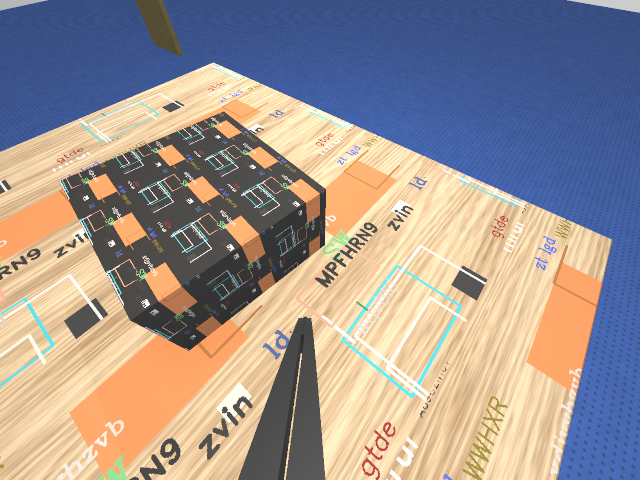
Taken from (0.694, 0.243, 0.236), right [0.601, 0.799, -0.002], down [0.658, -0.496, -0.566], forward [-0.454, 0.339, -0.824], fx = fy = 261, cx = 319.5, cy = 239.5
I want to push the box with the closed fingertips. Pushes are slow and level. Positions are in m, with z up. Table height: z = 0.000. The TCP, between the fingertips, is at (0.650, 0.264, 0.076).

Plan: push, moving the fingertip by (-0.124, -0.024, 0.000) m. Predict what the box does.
It slides, and turns clockwise by about 10° (seen from above).
